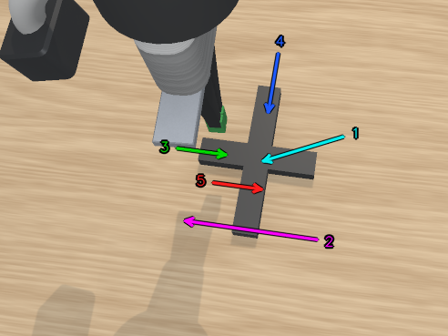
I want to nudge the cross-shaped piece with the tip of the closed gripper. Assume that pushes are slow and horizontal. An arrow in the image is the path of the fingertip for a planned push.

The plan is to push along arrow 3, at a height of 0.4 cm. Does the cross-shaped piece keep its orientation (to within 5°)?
Yes

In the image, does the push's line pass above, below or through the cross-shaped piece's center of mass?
Through it

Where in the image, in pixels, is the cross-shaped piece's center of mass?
[257, 158]

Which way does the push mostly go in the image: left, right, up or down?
right

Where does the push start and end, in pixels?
From [177, 148] to [225, 154]
